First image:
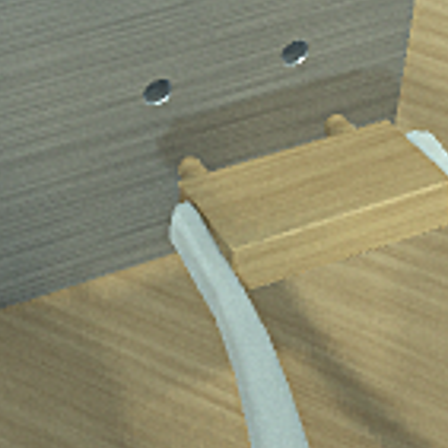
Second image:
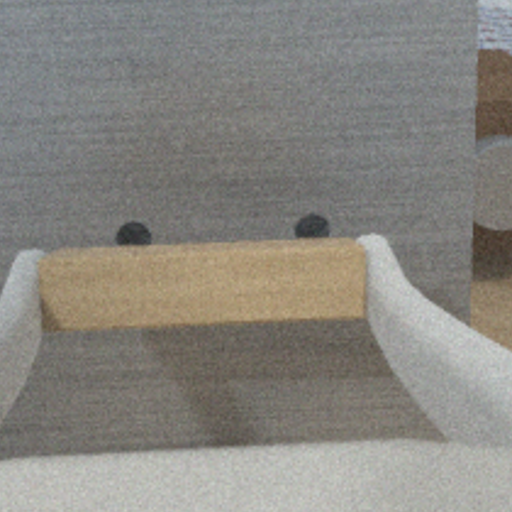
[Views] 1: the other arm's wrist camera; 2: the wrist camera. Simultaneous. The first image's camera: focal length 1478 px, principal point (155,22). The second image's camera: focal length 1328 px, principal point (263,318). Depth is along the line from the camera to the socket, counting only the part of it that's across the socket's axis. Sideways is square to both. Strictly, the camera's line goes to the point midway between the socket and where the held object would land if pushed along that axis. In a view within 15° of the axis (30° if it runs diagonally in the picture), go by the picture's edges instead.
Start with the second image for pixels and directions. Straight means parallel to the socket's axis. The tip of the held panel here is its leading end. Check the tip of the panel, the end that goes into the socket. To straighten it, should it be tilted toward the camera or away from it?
Toward the camera

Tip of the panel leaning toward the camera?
No

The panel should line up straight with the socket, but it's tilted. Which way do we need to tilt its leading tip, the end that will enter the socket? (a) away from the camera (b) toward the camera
b

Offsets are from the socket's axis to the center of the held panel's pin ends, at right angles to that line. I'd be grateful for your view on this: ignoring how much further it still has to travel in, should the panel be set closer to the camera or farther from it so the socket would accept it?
farther

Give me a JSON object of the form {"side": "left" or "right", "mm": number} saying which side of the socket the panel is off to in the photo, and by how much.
{"side": "left", "mm": 2.9}
